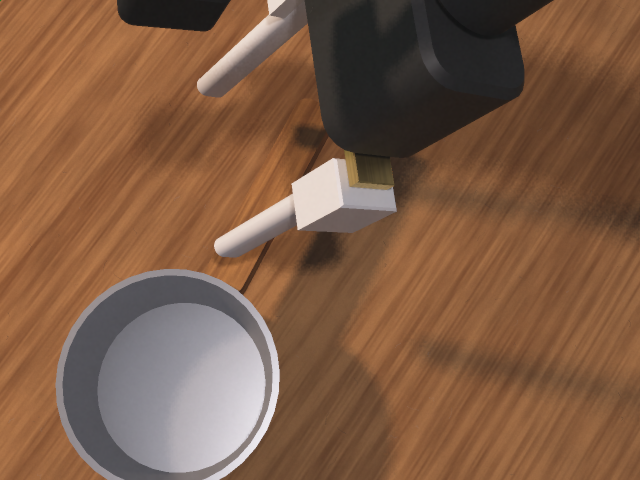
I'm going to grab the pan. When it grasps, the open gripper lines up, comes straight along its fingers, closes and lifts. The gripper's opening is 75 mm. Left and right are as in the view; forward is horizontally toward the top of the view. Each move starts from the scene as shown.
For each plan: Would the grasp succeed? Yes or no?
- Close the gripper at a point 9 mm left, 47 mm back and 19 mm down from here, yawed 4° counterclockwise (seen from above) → No
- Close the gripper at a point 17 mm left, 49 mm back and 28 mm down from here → No
